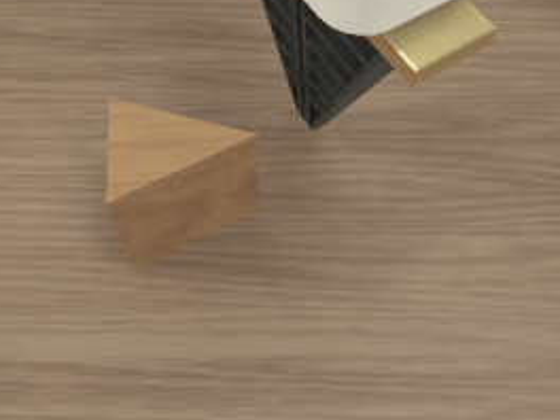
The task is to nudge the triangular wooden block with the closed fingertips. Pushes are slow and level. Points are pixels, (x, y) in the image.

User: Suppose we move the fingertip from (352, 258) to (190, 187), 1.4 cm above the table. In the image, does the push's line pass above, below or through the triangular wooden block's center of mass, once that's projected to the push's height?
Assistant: Above it

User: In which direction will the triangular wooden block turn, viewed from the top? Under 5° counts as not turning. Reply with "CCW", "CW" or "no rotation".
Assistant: CCW
